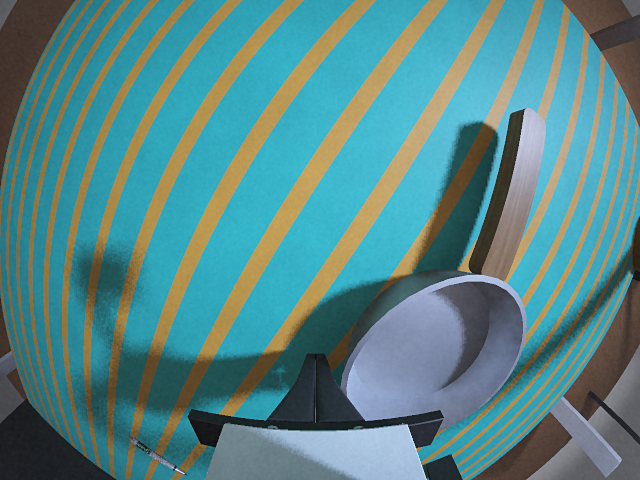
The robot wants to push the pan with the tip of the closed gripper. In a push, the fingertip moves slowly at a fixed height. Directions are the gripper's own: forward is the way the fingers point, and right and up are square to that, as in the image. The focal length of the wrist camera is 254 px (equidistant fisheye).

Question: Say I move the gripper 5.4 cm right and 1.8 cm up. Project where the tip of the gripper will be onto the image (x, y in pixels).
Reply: [401, 329]

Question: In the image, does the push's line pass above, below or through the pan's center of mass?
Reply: Above it

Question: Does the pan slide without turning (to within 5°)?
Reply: No
